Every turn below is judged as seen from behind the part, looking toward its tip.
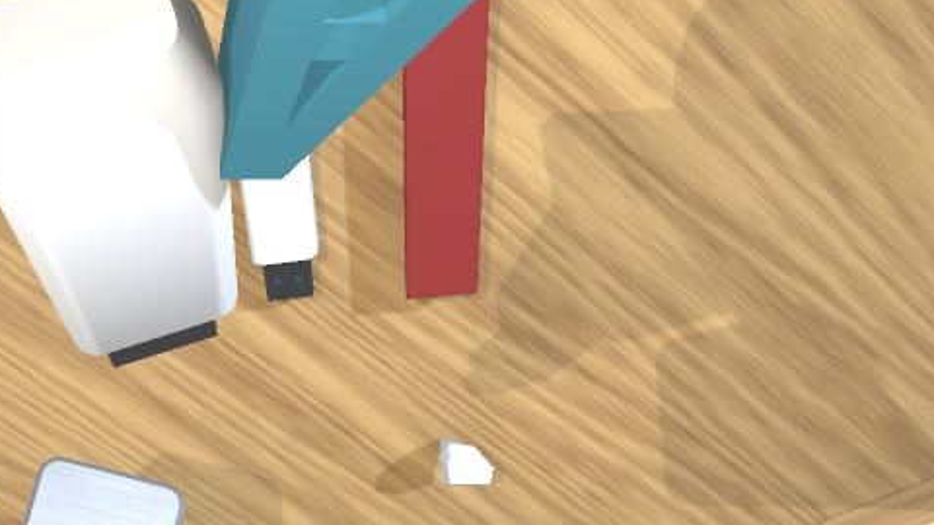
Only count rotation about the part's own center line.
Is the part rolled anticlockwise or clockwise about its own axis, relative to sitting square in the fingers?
anticlockwise
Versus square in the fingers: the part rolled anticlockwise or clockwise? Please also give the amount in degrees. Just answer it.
anticlockwise, 15 deg
